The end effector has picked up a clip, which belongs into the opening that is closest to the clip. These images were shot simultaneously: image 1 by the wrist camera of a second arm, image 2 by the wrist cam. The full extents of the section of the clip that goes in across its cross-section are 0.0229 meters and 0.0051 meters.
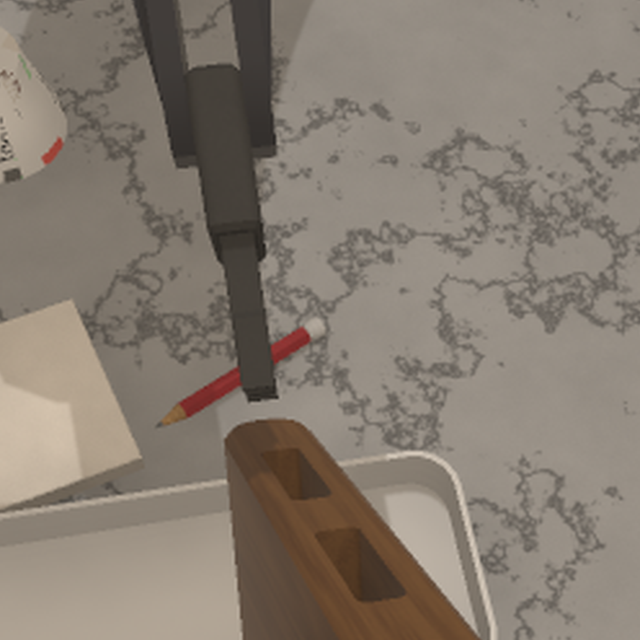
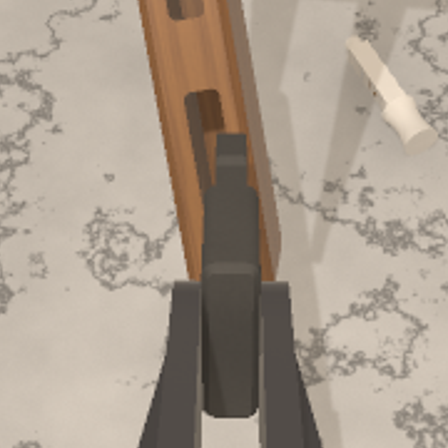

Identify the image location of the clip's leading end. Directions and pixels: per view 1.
(261, 394)
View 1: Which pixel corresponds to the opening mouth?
(295, 472)
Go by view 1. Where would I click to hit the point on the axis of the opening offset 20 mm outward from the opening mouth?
(286, 347)
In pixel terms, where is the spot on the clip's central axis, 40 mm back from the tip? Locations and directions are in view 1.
(222, 132)
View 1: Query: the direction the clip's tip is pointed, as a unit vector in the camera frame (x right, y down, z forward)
[0.14, 0.99, 0.09]
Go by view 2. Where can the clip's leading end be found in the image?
(231, 187)
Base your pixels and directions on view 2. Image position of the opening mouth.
(212, 157)
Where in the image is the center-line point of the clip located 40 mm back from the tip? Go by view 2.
(230, 324)
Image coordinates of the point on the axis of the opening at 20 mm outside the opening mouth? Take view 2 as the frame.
(201, 170)
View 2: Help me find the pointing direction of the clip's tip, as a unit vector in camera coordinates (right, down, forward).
[0.03, -0.54, 0.84]
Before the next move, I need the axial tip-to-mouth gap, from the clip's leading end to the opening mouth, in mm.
12 mm
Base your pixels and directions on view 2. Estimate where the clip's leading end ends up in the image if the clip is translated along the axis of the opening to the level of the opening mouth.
(236, 178)
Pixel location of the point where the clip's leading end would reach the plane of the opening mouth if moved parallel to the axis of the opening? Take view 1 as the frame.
(266, 466)
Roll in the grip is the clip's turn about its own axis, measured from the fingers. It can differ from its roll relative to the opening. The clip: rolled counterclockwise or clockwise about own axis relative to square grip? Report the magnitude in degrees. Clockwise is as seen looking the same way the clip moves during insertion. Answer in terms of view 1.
0 degrees
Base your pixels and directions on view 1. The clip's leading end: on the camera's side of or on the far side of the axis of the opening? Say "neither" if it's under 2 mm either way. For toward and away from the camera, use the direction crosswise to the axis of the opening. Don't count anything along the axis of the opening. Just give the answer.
far side
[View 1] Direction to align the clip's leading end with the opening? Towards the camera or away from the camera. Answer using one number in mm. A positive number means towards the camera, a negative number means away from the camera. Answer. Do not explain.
4
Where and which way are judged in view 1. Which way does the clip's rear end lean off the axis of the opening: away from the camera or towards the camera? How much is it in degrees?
away, 22 degrees
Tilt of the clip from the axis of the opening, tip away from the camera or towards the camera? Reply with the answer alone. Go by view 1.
towards
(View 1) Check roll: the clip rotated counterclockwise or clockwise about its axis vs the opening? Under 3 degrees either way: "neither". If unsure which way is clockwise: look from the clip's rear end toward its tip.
clockwise
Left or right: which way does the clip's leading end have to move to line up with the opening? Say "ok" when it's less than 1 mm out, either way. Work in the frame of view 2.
left
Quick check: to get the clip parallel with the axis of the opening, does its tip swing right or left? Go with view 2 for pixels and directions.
right
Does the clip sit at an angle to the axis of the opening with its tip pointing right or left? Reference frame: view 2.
left
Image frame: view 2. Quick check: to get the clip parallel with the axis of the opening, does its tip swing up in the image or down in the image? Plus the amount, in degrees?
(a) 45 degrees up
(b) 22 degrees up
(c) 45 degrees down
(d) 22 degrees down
d
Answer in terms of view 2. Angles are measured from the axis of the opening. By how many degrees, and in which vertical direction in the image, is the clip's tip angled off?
22° up
